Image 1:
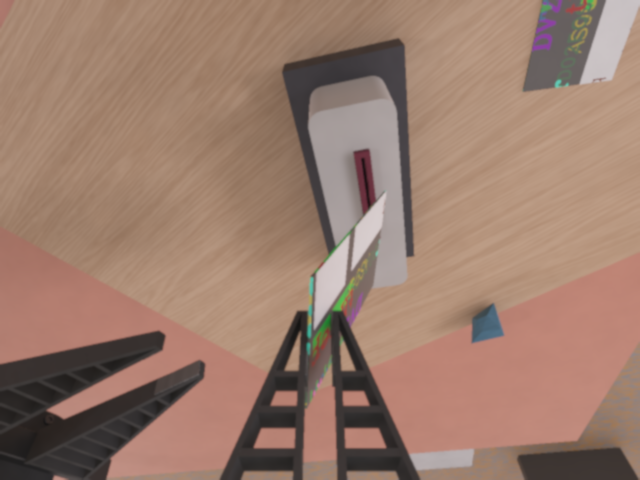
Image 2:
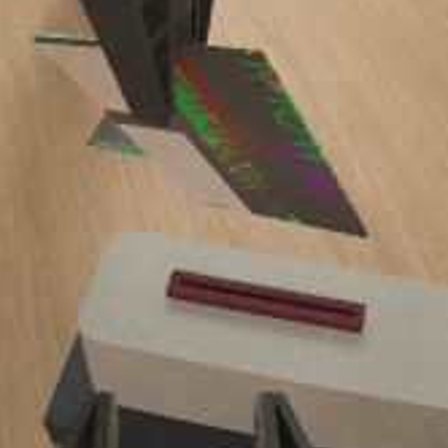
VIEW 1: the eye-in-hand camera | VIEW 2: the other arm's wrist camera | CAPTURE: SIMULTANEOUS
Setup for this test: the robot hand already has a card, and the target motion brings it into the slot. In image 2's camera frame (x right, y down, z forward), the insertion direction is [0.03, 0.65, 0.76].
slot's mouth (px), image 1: [368, 200]
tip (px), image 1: [378, 240]
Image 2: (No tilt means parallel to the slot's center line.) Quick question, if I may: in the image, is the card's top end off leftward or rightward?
It is off 20° leftward.
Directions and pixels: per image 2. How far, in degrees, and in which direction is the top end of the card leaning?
20° to the left
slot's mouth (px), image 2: [266, 297]
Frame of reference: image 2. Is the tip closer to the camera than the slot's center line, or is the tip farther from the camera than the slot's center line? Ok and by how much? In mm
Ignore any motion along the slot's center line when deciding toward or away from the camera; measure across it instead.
1.2 mm farther
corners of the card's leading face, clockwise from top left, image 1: [384, 193], [386, 193], [373, 282], [372, 282]
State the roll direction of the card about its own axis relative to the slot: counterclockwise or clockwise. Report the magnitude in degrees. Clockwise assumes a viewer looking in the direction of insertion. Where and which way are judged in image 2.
12° clockwise
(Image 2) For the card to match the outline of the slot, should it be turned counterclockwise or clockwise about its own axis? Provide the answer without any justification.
counterclockwise
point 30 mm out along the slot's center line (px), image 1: [374, 232]
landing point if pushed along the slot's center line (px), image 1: [371, 202]
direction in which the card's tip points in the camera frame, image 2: [0.41, 0.38, 0.83]
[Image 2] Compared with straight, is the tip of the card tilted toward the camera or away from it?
The tip is tilted 19° away from the camera.
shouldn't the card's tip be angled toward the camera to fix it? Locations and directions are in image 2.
yes
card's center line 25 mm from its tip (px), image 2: [246, 179]
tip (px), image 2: [278, 218]
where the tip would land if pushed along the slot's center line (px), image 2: [271, 294]
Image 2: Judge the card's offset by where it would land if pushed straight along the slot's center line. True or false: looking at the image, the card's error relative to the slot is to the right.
True
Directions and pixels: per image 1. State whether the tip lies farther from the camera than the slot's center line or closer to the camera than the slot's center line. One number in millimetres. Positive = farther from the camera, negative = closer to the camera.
1.5
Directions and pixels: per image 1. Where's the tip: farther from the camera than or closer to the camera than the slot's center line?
farther
